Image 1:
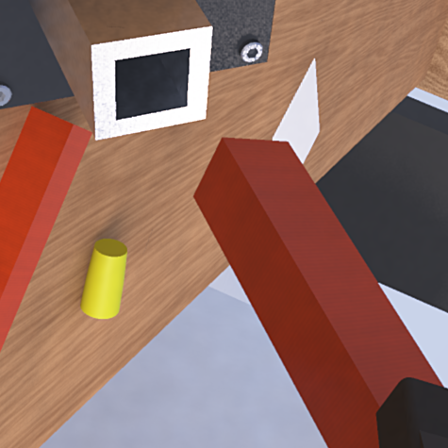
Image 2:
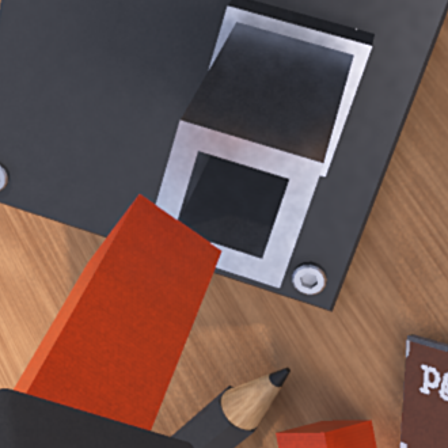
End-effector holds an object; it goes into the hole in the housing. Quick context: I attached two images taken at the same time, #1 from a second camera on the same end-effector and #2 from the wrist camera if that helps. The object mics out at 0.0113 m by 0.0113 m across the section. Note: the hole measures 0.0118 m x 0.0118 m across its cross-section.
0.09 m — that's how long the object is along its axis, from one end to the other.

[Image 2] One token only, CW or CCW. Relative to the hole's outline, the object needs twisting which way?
CCW
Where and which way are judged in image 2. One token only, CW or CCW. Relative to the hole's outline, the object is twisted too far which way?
CW
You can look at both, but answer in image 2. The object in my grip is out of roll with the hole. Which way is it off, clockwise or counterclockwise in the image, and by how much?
Clockwise, by 19°.
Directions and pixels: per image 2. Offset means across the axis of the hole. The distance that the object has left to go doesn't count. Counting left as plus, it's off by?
6 mm
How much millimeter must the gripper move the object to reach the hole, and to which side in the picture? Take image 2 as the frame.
6 mm to the right
